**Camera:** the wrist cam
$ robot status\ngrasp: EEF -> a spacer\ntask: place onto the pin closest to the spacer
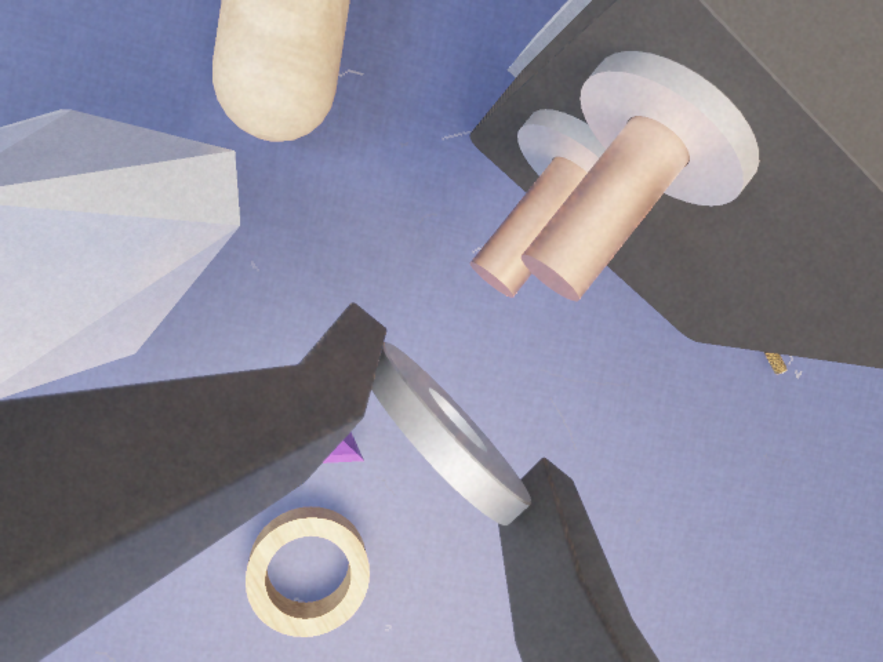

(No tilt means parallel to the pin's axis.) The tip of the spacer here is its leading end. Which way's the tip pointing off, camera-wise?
Toward the camera.

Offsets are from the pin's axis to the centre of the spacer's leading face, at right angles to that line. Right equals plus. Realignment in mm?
-2.4 mm

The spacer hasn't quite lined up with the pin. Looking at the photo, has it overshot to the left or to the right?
It has overshot to the right.

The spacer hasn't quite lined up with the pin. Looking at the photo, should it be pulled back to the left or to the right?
It should be pulled back to the left.

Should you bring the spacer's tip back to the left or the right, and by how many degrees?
The left, 9°

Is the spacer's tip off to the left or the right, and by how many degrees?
The right, 9°

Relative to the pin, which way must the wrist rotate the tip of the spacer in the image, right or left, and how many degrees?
Left, 9 degrees

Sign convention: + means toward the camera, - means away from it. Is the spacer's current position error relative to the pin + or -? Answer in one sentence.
The error is +.

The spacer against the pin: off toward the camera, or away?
toward the camera

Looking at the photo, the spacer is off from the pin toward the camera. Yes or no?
Yes
